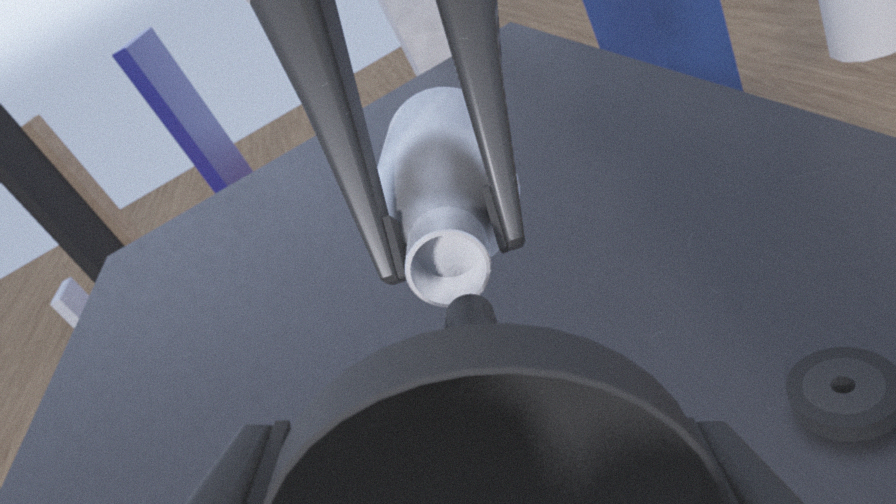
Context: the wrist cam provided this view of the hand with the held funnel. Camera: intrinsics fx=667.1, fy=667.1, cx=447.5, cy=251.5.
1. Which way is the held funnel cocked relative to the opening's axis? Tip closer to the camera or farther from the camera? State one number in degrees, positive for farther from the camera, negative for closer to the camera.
1
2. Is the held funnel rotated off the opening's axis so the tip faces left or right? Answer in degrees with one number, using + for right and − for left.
0
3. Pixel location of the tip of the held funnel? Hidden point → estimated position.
(470, 315)
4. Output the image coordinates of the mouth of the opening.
(448, 270)
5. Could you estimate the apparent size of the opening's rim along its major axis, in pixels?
76 px
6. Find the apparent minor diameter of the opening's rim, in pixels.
68 px
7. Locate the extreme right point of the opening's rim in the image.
(486, 268)
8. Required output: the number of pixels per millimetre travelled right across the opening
3.9
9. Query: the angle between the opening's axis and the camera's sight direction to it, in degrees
25°
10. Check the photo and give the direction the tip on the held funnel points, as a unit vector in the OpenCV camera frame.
[-0.02, -0.38, 0.92]
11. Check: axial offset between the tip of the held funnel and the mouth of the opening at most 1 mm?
No
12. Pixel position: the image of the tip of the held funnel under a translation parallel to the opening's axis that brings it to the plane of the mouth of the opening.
(466, 269)
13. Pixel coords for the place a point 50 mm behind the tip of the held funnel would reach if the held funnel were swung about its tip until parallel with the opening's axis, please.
(483, 476)
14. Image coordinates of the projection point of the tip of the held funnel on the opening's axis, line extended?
(449, 316)
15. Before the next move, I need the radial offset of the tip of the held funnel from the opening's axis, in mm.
4.5 mm
